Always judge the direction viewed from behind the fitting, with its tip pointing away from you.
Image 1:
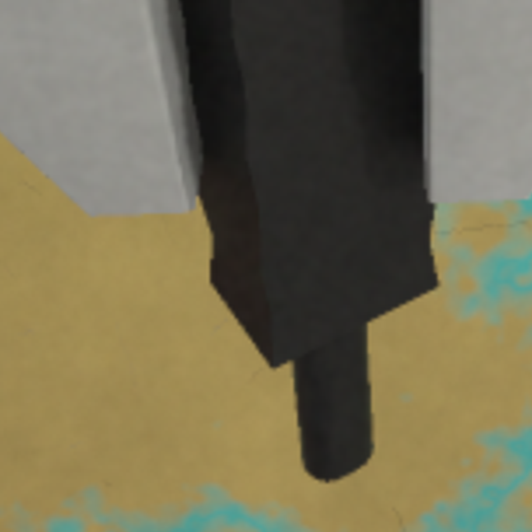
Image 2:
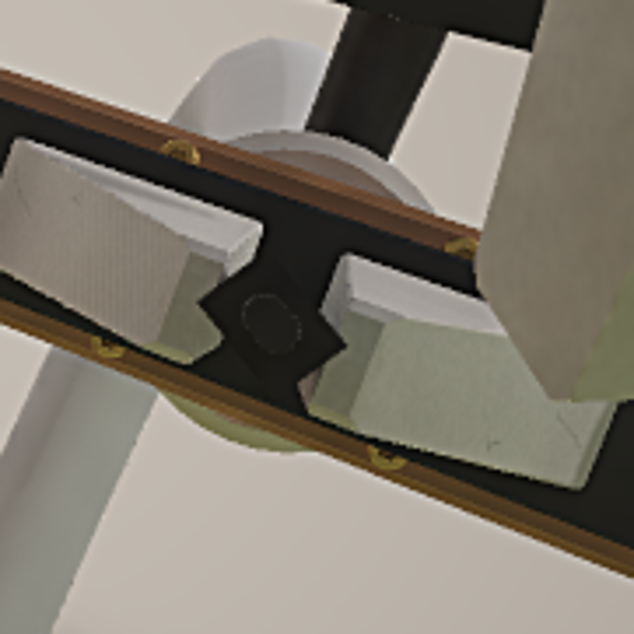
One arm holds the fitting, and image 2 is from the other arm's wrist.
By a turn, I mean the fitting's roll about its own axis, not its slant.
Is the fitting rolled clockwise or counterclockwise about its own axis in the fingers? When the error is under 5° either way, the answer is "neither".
counterclockwise
